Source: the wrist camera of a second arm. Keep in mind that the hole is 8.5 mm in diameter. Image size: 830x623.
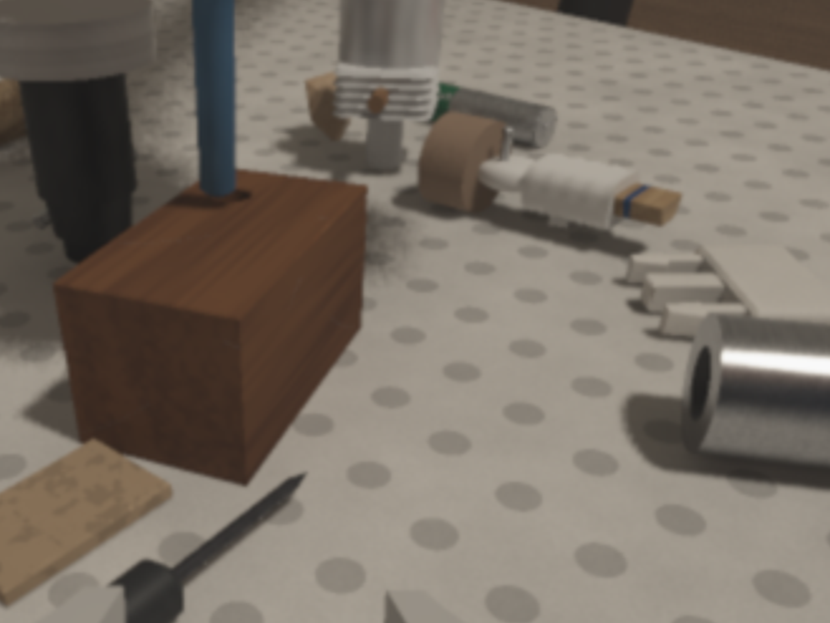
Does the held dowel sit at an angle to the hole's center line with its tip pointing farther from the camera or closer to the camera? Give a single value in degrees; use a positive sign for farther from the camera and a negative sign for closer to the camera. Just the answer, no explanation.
13
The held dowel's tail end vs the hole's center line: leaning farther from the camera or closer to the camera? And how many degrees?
closer, 13°
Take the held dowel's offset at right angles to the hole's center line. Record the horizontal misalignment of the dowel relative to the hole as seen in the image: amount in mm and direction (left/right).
2.8 mm left
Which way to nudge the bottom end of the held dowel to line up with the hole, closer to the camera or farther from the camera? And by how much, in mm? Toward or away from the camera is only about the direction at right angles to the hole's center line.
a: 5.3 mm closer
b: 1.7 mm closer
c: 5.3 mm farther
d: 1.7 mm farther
c
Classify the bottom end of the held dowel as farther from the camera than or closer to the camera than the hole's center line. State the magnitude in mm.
closer, 5.3 mm
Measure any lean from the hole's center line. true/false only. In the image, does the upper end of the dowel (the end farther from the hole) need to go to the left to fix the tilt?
true
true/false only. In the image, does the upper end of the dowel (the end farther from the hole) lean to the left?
false
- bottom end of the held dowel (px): (217, 190)
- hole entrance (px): (231, 194)
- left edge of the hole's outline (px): (211, 195)
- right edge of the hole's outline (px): (251, 193)
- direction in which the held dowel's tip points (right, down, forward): [-0.02, 0.68, 0.74]
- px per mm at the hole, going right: 4.7
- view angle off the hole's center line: 70°
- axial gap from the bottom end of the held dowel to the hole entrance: 2.9 mm
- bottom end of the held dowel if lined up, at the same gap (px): (230, 180)
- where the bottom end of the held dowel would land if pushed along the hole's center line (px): (218, 204)
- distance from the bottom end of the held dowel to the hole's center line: 6.0 mm
